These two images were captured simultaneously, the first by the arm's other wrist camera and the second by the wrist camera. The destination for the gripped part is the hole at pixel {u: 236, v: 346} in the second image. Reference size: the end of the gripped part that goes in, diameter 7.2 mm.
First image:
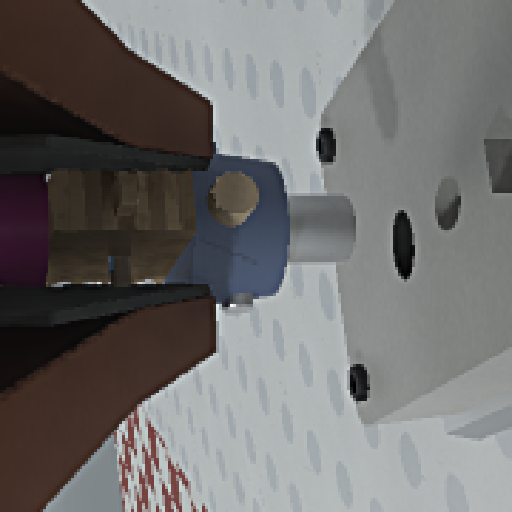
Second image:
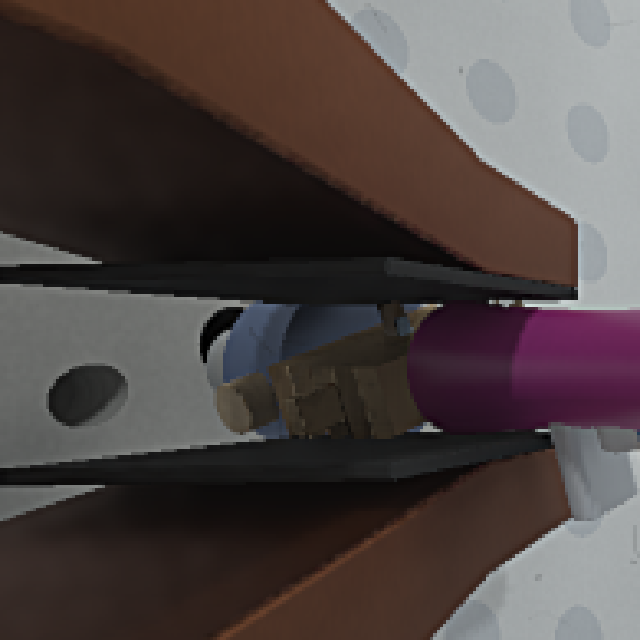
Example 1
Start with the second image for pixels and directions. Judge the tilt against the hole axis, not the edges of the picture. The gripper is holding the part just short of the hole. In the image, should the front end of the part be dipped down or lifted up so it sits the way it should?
down
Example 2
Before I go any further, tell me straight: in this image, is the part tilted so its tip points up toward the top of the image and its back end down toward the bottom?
Yes
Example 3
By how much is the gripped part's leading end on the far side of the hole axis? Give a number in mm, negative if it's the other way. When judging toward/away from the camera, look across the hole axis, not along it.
-5.8
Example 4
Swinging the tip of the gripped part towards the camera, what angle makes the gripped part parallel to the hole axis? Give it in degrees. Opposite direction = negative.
3.2
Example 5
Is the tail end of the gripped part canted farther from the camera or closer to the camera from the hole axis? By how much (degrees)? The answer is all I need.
Closer, 3.2°
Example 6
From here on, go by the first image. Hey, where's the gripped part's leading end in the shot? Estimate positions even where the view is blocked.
(344, 228)
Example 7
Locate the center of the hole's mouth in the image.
(403, 245)
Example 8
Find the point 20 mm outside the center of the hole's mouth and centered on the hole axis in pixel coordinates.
(224, 257)
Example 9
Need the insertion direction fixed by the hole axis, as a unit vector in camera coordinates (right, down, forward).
[0.90, -0.06, 0.43]
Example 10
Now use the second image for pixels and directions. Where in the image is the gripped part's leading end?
(240, 366)
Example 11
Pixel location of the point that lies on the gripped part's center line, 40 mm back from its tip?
(549, 368)
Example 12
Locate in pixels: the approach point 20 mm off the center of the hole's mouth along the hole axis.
(377, 333)
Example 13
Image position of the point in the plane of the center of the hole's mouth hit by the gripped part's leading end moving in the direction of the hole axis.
(183, 371)
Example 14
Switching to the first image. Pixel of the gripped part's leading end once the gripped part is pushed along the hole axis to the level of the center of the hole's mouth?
(418, 224)
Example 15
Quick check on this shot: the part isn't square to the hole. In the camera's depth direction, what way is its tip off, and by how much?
Away from the camera, 3.1°
